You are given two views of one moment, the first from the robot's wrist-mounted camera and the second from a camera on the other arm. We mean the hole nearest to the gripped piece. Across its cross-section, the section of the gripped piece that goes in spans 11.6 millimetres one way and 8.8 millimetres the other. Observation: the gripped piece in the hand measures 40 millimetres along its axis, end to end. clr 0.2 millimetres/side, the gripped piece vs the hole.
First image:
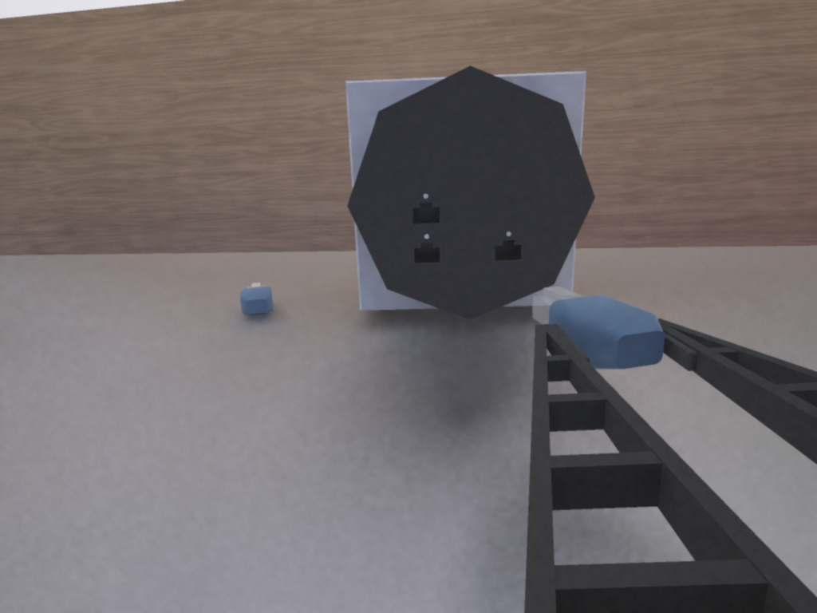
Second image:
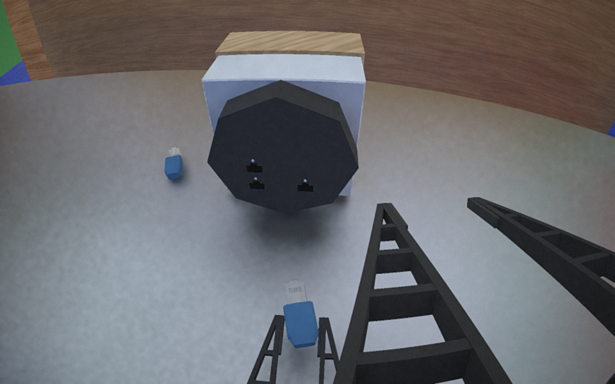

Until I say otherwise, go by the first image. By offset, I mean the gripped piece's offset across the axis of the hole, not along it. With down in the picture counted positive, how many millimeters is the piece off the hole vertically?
3.5 mm
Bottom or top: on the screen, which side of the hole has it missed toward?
bottom
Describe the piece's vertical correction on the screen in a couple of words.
Move it up
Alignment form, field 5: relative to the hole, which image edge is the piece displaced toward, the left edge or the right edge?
Left edge
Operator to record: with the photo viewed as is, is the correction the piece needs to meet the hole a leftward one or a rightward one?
Rightward
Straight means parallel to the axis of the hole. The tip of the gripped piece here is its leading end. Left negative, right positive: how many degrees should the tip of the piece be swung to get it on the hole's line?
13°
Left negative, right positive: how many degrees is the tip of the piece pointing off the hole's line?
-13°
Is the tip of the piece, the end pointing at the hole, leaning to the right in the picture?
No
